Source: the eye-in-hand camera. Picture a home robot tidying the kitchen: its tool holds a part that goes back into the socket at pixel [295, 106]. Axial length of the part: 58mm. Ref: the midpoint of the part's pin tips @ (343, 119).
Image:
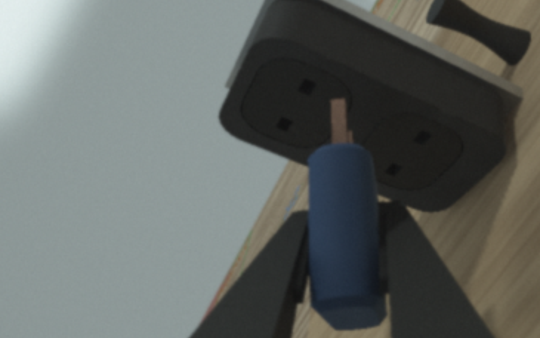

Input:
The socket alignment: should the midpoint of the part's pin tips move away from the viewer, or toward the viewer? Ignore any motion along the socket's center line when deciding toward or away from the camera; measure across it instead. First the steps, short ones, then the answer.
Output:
Tip at (343, 119), socket at (295, 106)
Gap along the axis ≈ 16.3 mm
Pushed straight in, it lands at (351, 83)
Its miss has a component of 36.5 px toward the viewer
Scale that way ≈ 2.05 px/mm
Offset = 36.5 / 2.05 = 17.8 mm
Final answer: Away
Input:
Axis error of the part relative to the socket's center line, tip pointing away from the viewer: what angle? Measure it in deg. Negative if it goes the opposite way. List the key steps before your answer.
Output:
If it were straight, the part would be seen about 48° from end-on
It's seen about 63° from end-on
Its tail end leans 63 - 48 = 15° away from the viewer, so its tip points toward the viewer
Final answer: -15
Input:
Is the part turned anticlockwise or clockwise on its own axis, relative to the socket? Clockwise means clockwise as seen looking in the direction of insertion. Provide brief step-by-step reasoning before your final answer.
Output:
Across its tip, its midline runs from (336, 120) to (349, 118)
Matched to the socket, that would run from (337, 118) to (349, 120)
So it's rolled about 30° anticlockwise
Final answer: Anticlockwise
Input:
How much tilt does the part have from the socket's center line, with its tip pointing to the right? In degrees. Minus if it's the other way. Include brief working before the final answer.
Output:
Tip at (343, 119)
50 mm back along its center line: (351, 289)
If it were straight, that would be at (308, 268)
The difference has a component of 51.1 px to the right
At about 3.93 px/mm, that's 51.1 / 3.93 = 13.0 mm
Its tail end leans asin(13.0 / 50) = 15° that way, so its tip points to the left
Final answer: -15
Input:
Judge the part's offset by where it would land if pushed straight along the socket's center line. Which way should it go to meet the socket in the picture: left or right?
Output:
Left
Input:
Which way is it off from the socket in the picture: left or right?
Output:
Right
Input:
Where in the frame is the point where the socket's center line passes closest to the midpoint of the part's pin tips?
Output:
(283, 141)
